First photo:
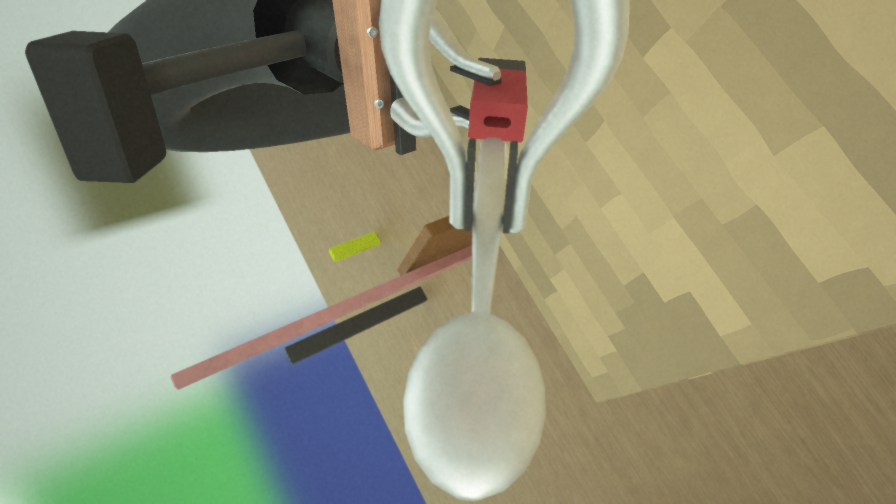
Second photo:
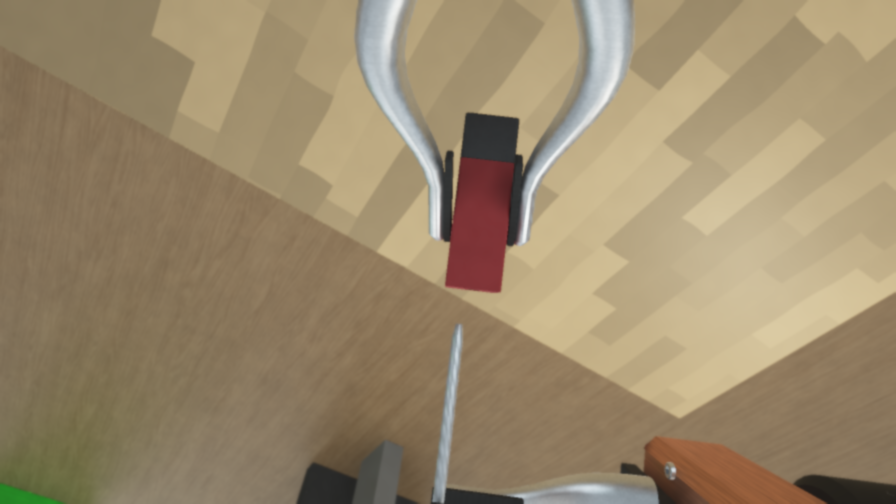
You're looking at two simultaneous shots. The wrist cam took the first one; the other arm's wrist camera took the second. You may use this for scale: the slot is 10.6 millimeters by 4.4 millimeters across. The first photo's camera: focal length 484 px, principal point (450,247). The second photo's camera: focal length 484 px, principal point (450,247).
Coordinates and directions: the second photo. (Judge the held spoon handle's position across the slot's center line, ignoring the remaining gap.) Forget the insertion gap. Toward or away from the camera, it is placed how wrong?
Too much toward the camera
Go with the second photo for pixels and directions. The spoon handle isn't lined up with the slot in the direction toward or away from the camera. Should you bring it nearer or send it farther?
Farther
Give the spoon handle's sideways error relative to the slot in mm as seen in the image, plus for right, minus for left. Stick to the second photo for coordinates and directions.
-2.4 mm
